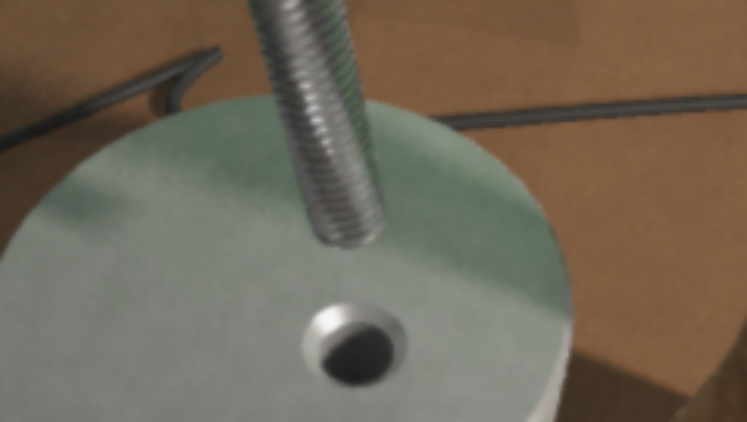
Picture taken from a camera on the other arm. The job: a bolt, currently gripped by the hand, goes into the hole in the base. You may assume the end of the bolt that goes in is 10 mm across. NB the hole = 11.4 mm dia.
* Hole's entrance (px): [355, 344]
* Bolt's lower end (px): [349, 223]
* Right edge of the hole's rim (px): [394, 341]
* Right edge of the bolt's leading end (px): [387, 217]
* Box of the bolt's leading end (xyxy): [312, 197, 387, 250]
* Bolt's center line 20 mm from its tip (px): [319, 100]
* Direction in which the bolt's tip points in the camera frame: [0.16, 0.57, 0.81]
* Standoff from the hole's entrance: 0.0242 m
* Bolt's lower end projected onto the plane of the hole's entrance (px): [357, 338]
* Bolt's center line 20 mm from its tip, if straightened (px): [341, 100]
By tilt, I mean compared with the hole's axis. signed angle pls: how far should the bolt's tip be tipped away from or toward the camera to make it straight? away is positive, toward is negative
+2°
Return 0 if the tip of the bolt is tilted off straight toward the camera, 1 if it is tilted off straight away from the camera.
0
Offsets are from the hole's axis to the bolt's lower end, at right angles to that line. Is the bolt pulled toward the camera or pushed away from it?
pushed
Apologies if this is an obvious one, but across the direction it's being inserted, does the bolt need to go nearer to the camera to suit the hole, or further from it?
nearer
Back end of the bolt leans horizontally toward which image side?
Left
